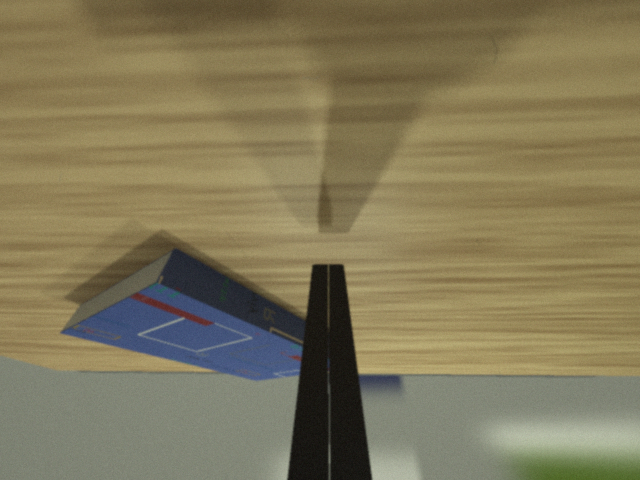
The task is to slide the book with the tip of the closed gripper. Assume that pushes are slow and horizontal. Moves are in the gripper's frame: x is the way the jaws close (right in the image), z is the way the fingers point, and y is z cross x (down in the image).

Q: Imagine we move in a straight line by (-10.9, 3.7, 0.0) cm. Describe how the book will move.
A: It slides, and turns counterclockwise by about 25° (seen from above).

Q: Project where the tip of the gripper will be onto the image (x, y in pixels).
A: (138, 305)

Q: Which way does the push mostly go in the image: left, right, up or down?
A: left

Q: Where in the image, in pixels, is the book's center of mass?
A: (232, 340)

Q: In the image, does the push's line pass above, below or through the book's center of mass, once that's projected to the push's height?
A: Above it
